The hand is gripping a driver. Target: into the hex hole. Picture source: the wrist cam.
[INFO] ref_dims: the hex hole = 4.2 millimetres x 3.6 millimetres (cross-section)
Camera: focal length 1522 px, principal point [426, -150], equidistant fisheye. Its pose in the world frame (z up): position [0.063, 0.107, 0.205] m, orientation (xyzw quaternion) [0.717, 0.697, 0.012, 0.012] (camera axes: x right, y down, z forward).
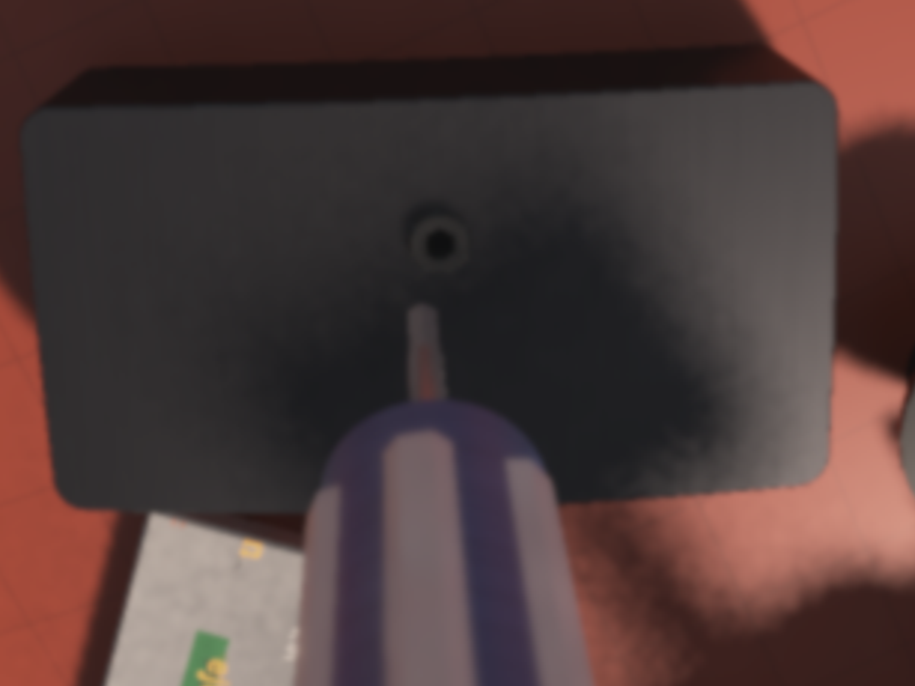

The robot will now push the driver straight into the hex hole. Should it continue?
No. Swing the driver's back end 5.0 degrees closer to the camera, pivoting on its tip. Move the driver 2.0 mm right. Then slide it straight in.
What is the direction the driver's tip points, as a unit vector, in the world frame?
[-0.09, -0.03, -1.00]
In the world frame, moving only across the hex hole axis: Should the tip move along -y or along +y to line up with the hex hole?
+y
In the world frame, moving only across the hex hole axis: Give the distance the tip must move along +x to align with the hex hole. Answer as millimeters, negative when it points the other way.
-0.1
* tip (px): [422, 316]
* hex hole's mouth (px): [439, 244]
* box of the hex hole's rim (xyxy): [424, 228, 455, 260]
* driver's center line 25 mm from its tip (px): [429, 433]
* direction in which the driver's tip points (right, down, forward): [-0.03, -0.12, 0.99]
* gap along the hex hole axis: 25.6 mm
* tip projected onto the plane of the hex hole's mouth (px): [422, 245]
